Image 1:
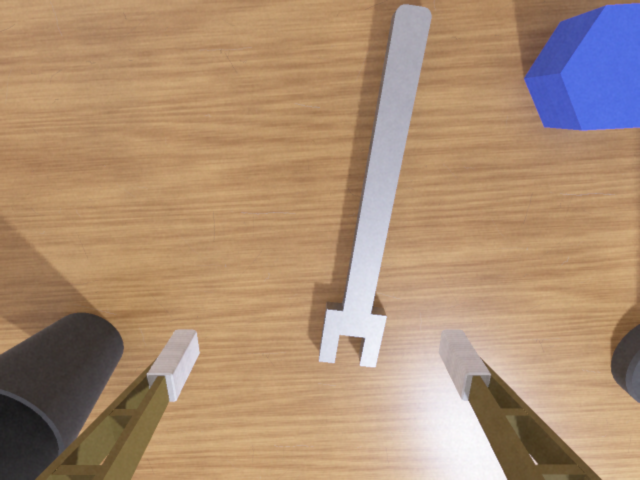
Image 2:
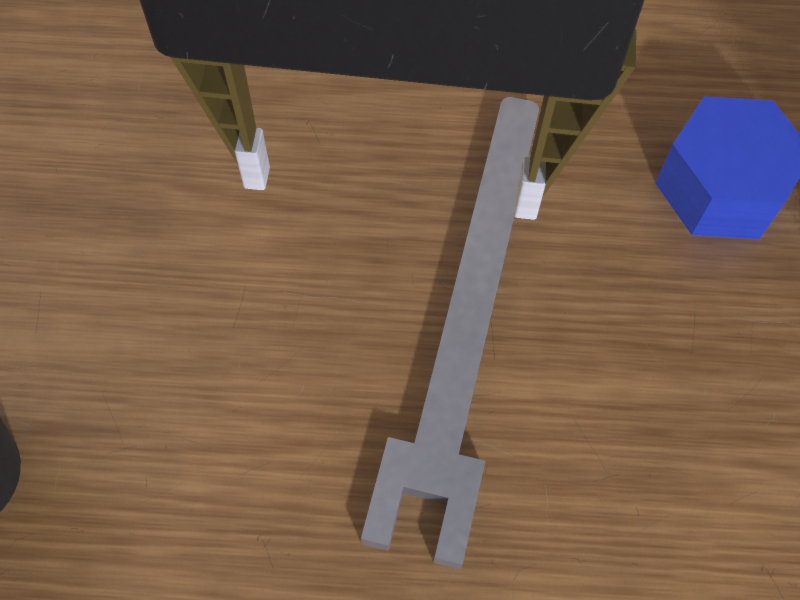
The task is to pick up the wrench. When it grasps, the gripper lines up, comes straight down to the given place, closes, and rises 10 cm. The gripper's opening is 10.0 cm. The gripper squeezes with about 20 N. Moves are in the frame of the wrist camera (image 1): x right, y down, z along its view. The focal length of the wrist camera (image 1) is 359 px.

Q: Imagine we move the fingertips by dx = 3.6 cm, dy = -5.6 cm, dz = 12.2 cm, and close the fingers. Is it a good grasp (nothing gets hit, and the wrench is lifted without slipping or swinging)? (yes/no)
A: yes

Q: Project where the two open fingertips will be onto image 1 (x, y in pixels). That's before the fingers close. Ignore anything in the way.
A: (300, 221) and (433, 221)
